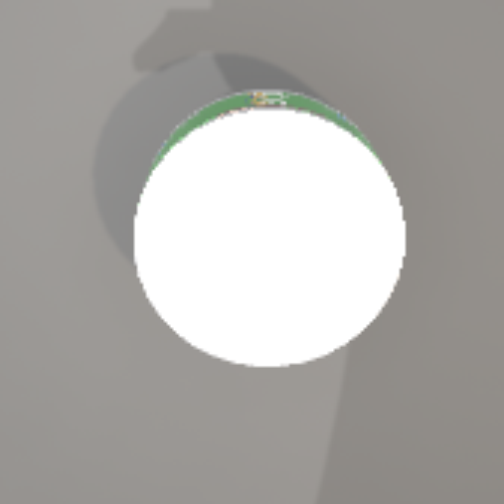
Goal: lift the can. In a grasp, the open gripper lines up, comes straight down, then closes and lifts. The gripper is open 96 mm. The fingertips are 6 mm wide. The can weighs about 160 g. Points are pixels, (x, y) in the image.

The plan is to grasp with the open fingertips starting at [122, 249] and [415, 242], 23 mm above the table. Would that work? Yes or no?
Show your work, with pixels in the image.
Way in: clear.
The fingers overlap it by 12 mm from their tips.
Width at the pads: 84 mm
Once gripped, the pads press on it head-on.
Weight: about 160 g
Center of mass: [268, 226], 5 mm horizontally from the middle of where it's gripped
The pads can hold that.
Answer: Yes
